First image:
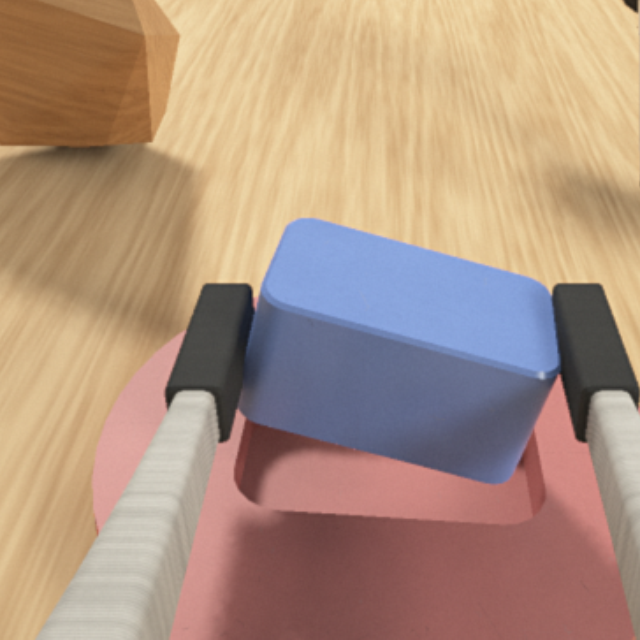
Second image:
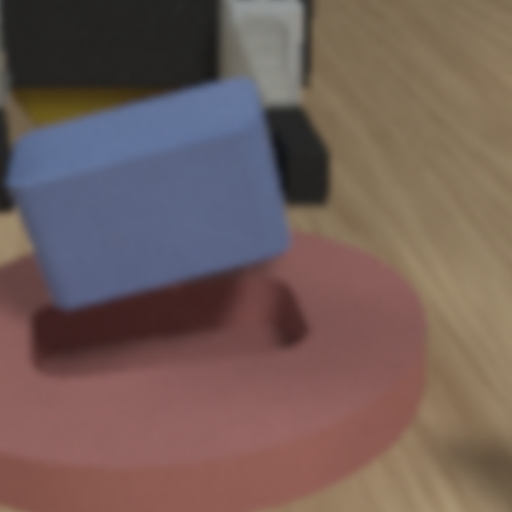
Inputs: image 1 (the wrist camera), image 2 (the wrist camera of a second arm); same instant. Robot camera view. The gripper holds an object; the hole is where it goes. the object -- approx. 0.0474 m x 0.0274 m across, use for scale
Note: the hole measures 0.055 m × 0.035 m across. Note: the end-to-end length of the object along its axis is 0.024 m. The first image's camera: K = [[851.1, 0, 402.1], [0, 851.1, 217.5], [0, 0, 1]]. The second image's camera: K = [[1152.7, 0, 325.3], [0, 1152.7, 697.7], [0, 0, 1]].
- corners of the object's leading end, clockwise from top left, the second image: [63, 256], [279, 201], [291, 254], [56, 313]
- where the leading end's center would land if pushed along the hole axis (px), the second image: [179, 316]
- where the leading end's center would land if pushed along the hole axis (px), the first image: [375, 452]
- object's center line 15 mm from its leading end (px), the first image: [403, 333]
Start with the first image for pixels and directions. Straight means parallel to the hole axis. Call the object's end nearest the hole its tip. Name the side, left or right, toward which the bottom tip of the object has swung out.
left
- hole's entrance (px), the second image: [167, 324]
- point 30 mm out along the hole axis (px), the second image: [145, 170]
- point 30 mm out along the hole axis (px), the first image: [407, 310]
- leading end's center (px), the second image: [171, 255]
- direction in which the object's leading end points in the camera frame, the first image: [-0.26, 0.84, 0.48]
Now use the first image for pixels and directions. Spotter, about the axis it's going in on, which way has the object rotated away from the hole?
Clockwise
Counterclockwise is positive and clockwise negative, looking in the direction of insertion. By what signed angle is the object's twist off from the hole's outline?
-5°
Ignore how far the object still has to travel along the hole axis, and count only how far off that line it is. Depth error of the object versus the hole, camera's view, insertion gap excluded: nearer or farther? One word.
nearer
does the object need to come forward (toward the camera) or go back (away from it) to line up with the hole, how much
back, 3 mm
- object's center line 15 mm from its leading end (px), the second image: [148, 178]
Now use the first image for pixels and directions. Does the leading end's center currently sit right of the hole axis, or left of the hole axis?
left
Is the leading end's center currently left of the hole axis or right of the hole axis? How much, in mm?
3 mm left
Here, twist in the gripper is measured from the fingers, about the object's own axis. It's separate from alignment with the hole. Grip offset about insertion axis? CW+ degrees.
+5°
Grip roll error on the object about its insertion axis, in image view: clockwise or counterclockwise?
clockwise
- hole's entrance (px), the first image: [391, 441]
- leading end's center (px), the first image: [381, 400]
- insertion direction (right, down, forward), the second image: [0.04, 0.72, 0.69]
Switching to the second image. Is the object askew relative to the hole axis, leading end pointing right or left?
right
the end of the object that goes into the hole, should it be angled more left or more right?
left
